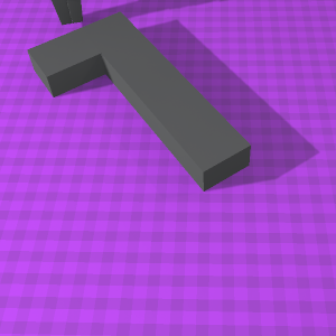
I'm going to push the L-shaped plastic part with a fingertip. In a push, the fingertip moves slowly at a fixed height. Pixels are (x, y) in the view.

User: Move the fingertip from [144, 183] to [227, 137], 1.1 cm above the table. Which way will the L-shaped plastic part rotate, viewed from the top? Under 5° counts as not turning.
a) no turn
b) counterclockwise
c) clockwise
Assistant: b
